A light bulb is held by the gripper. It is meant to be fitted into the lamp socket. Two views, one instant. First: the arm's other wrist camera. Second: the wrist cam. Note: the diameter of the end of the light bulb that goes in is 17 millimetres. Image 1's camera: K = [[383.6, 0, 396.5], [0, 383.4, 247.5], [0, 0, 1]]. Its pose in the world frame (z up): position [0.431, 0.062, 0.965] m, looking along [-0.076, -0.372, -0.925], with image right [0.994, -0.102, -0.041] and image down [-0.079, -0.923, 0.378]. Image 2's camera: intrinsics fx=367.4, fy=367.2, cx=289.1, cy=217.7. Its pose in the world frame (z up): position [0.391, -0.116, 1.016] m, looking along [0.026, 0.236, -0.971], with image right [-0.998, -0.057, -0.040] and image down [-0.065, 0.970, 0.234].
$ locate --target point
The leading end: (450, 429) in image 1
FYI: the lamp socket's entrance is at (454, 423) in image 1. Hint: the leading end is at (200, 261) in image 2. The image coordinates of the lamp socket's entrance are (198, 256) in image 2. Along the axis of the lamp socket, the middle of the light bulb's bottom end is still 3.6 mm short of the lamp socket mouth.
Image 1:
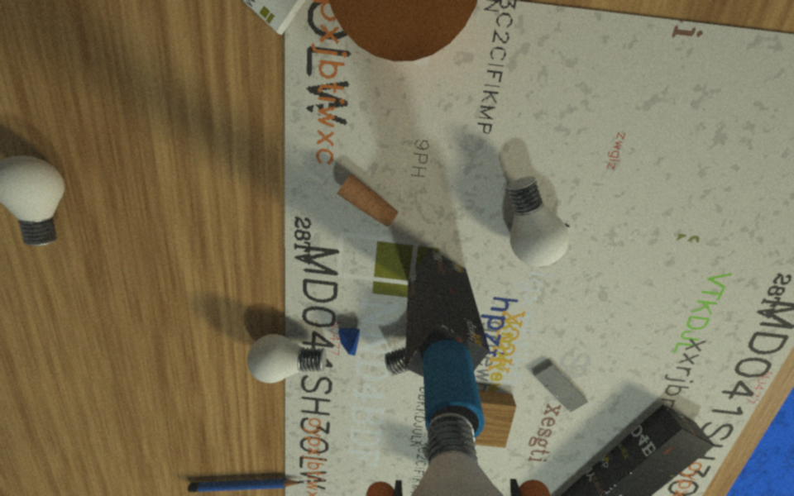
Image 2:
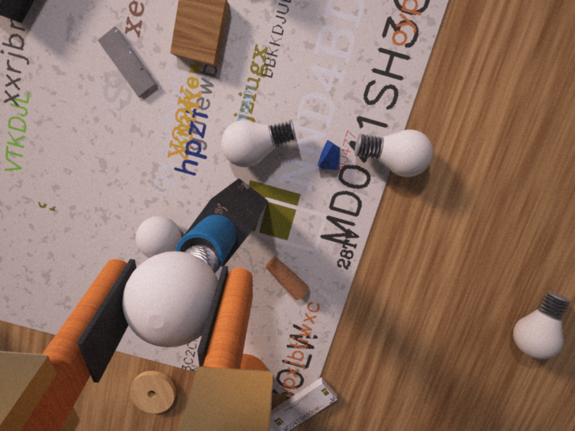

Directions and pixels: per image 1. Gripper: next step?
Shift the light bulb 0.20 cm right and 0.14 cm farther from the camera. Then slide it straight in.
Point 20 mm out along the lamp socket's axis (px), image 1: (460, 472)
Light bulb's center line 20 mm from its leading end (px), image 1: (454, 480)
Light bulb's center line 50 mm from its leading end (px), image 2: (160, 315)
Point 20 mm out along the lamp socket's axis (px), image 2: (184, 272)
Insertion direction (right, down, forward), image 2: [0.04, -0.23, 0.97]
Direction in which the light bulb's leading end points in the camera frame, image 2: [0.02, -0.23, 0.97]
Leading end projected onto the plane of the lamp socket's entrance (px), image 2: (202, 259)
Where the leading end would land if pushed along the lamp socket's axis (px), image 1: (449, 421)
